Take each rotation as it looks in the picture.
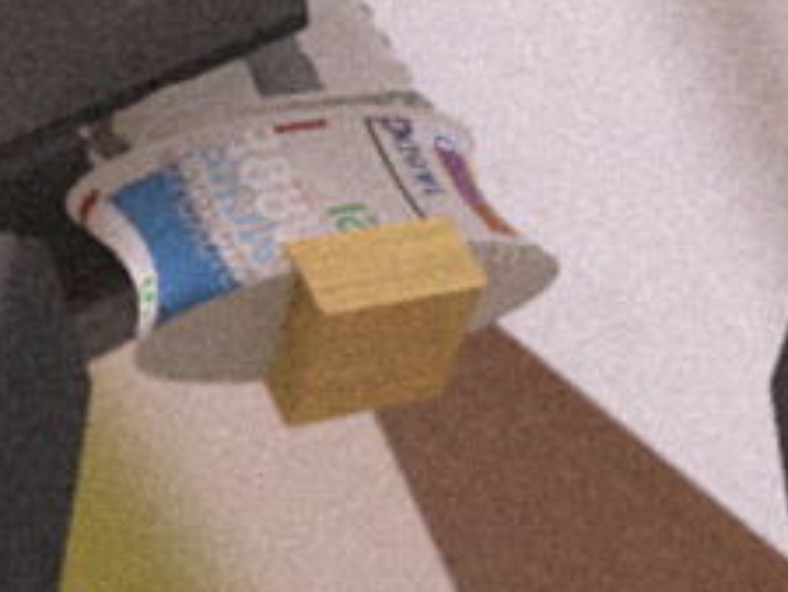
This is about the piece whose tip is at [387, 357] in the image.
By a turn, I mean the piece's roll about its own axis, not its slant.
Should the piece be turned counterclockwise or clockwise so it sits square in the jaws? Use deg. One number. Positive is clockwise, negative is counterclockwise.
-20
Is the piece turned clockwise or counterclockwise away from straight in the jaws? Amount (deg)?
20° clockwise
